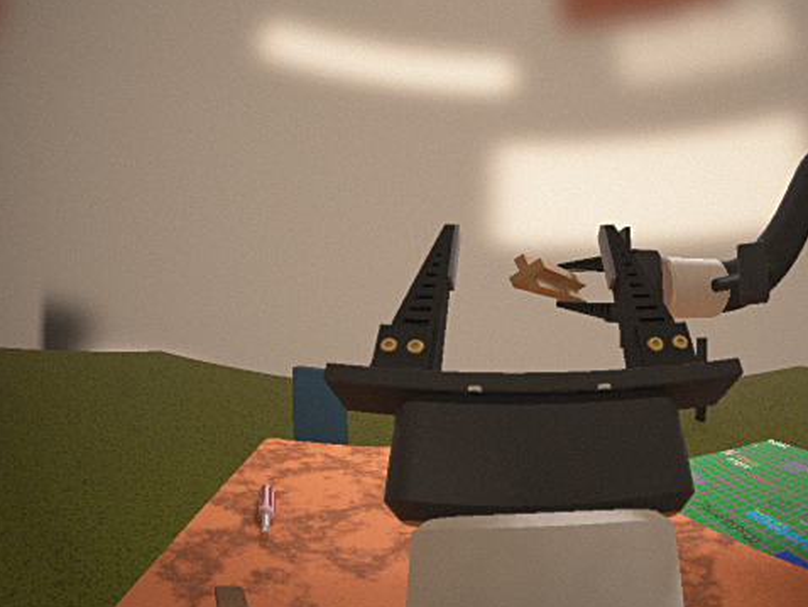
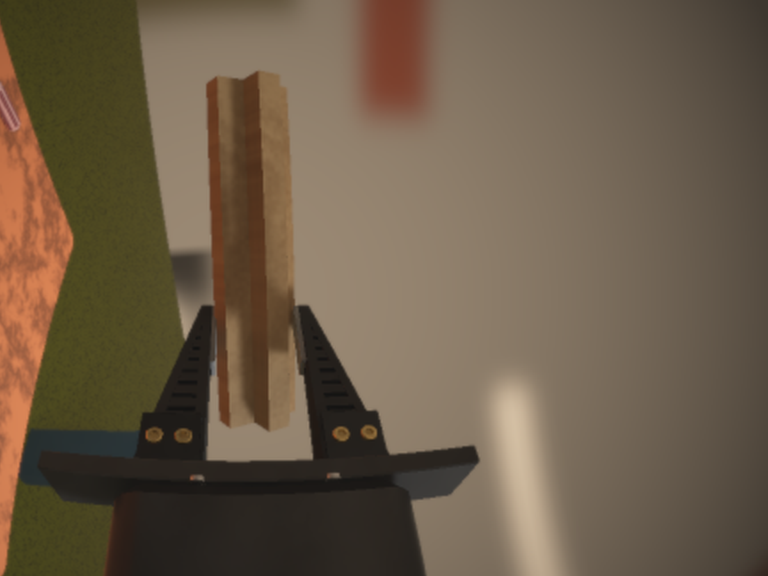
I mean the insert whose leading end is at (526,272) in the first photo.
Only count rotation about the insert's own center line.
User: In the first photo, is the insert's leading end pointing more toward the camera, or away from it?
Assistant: toward
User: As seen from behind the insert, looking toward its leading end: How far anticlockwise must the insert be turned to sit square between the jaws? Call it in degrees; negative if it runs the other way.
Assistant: 29
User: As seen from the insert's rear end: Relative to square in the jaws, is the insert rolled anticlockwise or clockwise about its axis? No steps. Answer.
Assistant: clockwise
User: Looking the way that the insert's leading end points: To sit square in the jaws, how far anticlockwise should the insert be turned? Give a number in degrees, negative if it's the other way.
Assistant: 29
